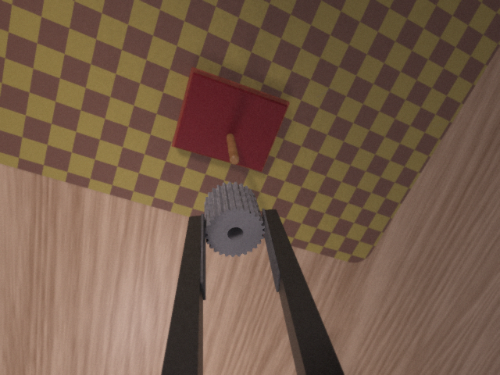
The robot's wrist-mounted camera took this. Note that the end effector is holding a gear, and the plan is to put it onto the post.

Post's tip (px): [234, 160]
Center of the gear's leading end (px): [230, 204]
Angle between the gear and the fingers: 8°
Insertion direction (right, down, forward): [-0.12, -0.46, 0.88]
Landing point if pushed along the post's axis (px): [225, 162]
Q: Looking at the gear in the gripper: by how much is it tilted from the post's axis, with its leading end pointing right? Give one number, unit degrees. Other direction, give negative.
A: -2
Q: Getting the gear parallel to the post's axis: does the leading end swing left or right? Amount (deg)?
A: 2° right
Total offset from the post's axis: 4.8 mm
